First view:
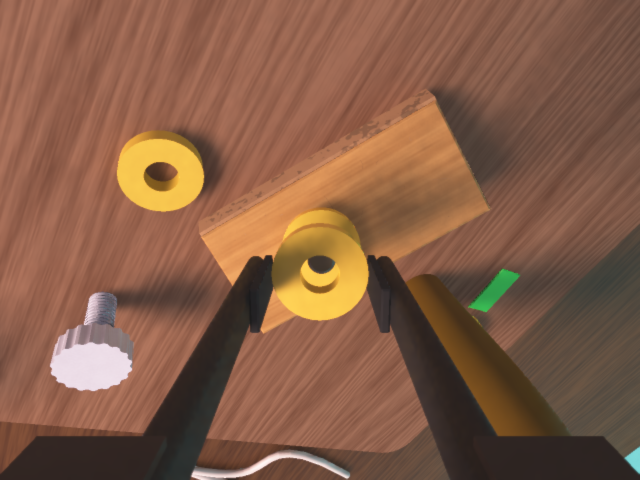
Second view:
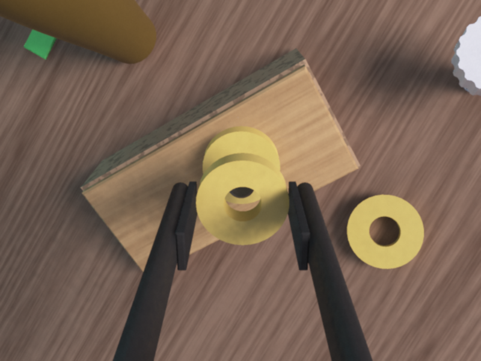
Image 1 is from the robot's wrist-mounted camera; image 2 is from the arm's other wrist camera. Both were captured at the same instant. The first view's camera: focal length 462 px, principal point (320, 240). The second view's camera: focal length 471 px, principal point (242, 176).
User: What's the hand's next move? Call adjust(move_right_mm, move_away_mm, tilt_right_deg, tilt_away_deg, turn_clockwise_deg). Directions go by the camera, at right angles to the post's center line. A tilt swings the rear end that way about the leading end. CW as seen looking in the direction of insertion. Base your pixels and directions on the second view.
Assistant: adjust(-0.5, 0.4, 0, 0, 0)
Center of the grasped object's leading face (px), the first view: (319, 268)
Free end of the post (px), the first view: (321, 261)
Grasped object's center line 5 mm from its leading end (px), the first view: (320, 272)
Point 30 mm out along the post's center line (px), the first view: (321, 288)
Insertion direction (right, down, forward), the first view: [0.00, -0.21, 0.98]
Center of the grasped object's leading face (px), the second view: (242, 194)
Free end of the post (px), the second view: (241, 187)
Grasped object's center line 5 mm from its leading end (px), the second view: (242, 200)
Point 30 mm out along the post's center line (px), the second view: (240, 227)
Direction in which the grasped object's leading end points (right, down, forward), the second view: [0.00, -0.38, 0.93]
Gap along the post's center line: 7.6 mm
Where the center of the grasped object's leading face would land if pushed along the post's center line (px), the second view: (242, 185)
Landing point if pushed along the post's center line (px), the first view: (319, 262)
